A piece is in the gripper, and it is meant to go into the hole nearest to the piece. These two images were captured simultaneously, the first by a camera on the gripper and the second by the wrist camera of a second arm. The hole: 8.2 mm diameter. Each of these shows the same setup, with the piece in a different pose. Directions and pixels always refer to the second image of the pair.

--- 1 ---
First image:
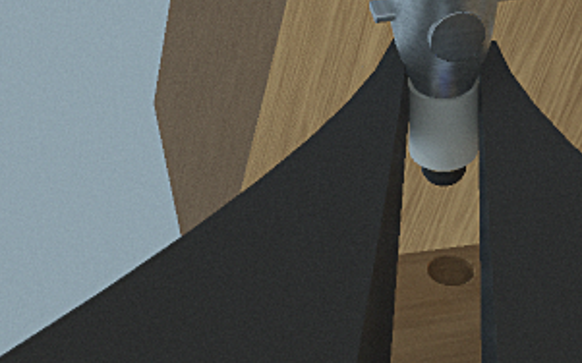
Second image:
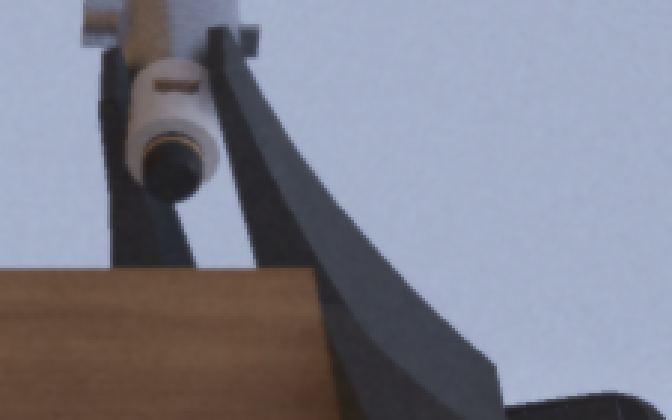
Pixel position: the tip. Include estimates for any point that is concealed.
x=171, y=182

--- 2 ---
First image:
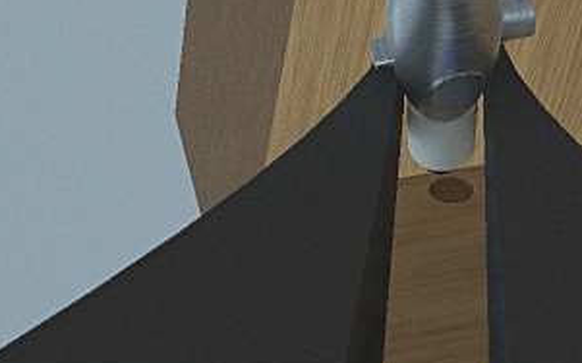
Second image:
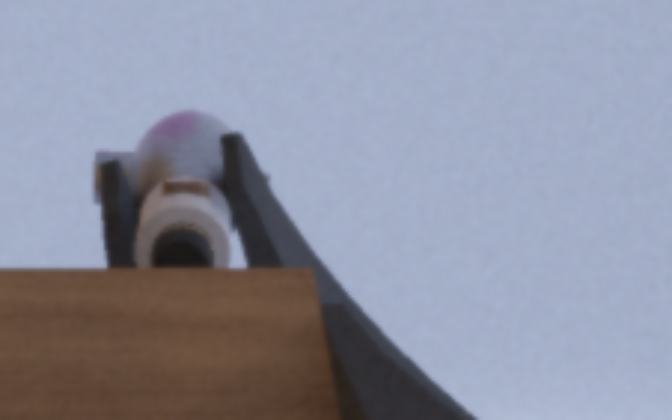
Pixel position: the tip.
x=181, y=266

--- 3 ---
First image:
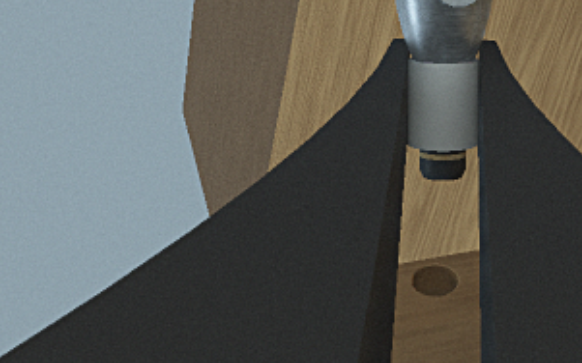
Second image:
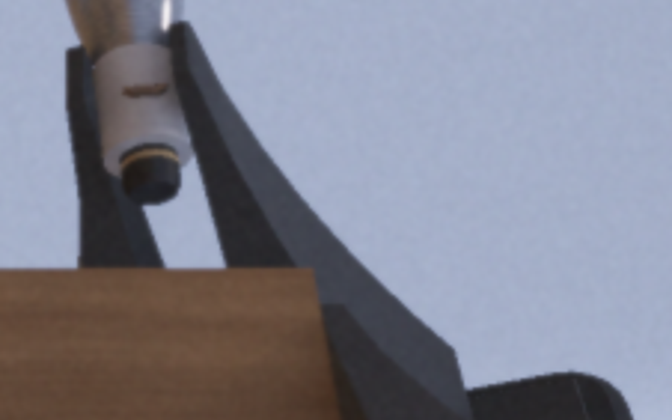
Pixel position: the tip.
x=153, y=194

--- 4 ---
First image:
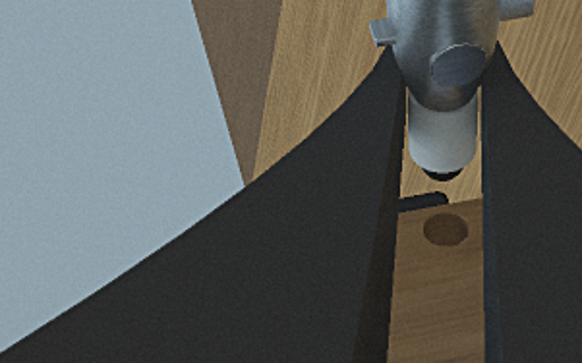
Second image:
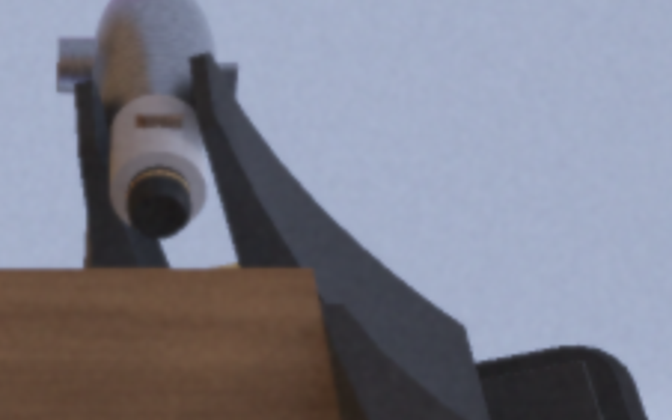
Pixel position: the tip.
x=159, y=217

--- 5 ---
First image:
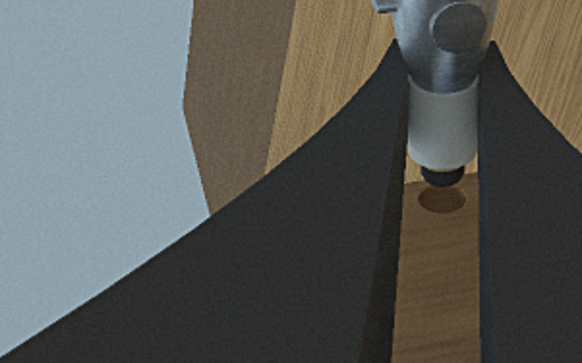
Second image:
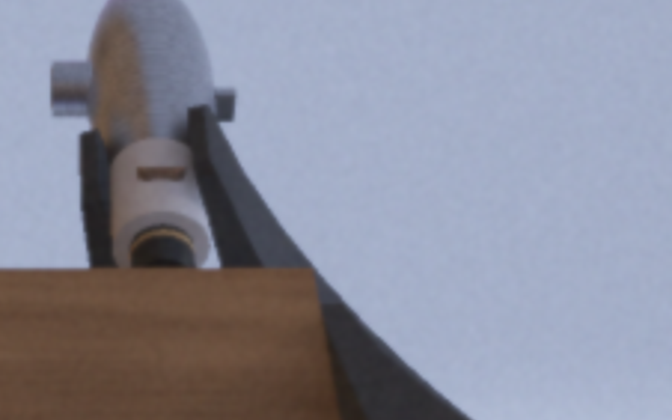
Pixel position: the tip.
x=163, y=279

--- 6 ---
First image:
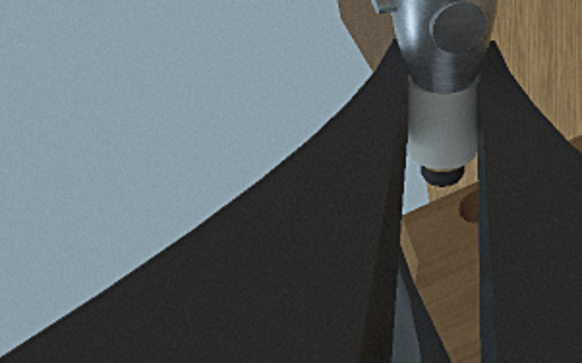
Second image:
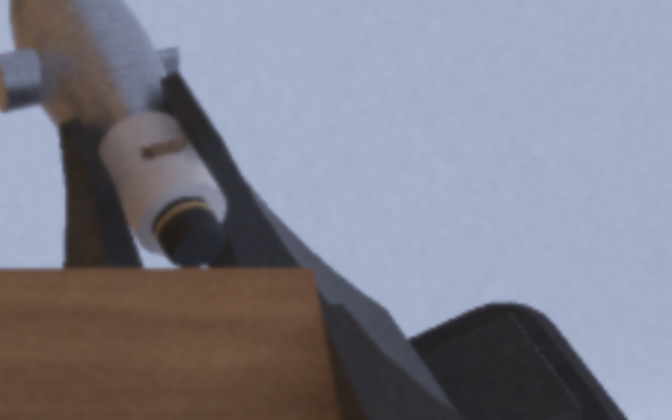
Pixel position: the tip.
x=198, y=249
